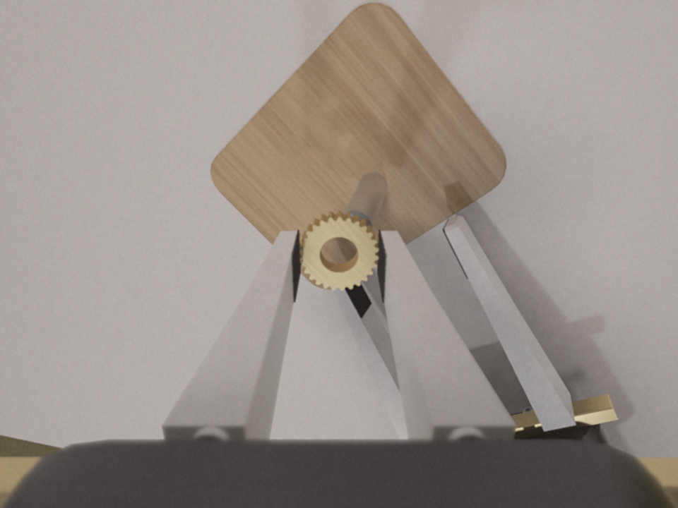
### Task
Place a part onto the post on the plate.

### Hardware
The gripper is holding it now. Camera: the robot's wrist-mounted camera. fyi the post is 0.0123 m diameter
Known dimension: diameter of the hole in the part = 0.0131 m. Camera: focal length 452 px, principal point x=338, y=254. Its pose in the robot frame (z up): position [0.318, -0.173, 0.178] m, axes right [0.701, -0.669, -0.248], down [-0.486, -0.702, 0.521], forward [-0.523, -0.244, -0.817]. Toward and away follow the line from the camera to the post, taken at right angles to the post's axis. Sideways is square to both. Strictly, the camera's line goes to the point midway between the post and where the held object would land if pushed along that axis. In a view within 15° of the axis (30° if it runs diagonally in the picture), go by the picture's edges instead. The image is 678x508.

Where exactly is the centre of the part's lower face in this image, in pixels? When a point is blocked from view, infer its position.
x=339, y=246

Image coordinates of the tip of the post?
x=355, y=225

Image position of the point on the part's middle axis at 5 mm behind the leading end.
x=339, y=252

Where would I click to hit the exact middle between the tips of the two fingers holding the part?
x=339, y=251

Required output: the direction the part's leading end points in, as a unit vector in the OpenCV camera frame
[0.00, -0.39, 0.92]

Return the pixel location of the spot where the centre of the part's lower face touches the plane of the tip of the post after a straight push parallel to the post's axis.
x=345, y=234

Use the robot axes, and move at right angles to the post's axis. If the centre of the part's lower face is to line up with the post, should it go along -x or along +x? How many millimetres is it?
5.4 mm +x

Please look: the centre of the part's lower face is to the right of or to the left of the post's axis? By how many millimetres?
1.9 mm left

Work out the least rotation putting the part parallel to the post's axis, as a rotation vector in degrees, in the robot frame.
[-3, -17, 0]

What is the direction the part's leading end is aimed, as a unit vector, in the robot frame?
[-0.29, 0.05, -0.96]

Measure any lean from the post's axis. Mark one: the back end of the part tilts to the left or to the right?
right

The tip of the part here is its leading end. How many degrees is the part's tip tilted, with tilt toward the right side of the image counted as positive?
-10°

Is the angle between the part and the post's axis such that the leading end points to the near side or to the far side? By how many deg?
14 degrees to the far side

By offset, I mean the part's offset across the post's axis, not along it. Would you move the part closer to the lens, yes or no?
Yes

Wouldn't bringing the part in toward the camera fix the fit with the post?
Yes
